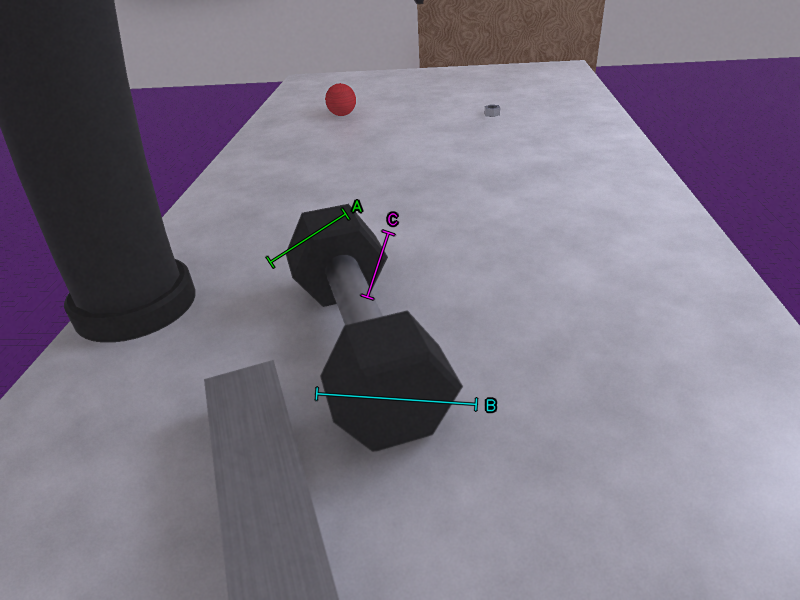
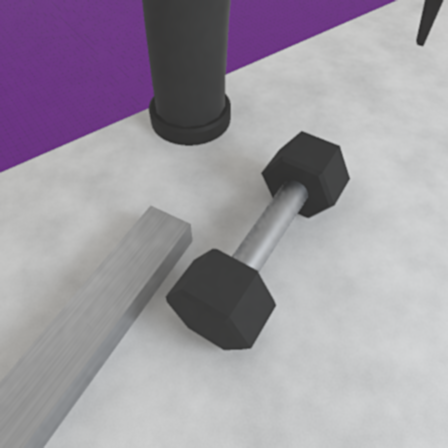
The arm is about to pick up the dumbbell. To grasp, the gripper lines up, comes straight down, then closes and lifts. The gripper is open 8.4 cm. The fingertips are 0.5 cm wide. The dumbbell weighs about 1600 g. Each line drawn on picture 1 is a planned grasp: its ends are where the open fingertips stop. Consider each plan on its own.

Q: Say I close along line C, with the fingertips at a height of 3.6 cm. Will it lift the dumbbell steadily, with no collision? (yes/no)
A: no

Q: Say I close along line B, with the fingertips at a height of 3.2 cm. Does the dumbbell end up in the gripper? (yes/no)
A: no
